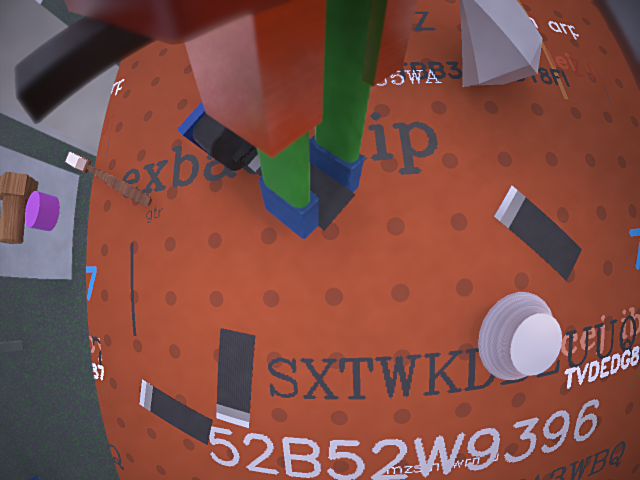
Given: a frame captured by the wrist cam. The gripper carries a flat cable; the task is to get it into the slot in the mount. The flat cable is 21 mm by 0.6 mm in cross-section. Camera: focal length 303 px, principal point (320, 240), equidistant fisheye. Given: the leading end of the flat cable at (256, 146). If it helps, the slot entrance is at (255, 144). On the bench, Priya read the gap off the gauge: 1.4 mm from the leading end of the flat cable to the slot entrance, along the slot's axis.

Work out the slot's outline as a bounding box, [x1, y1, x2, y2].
[240, 128, 270, 161]
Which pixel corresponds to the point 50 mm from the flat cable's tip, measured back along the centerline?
(328, 203)
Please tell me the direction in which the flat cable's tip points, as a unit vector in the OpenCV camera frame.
[-0.72, -0.63, 0.29]
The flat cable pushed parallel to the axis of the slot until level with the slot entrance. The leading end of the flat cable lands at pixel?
(255, 144)
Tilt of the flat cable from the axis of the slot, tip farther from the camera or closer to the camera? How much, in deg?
Farther, 4°
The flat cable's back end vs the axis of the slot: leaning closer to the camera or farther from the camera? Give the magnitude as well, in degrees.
Closer, 4°
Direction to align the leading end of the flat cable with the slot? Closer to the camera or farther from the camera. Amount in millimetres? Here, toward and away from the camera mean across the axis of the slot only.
Farther, 0.2 mm
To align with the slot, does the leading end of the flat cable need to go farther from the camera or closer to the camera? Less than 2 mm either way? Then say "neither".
neither
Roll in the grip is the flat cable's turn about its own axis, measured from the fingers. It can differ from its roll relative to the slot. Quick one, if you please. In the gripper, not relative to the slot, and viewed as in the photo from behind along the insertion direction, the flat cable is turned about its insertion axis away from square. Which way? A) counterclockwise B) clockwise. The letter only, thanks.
A
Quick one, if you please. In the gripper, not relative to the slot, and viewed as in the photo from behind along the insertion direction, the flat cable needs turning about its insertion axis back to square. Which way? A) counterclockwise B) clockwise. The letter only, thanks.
B
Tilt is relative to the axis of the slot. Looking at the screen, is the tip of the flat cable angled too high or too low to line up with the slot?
Too low
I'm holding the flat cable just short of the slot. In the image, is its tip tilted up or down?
Down
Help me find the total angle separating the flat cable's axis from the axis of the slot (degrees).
5°
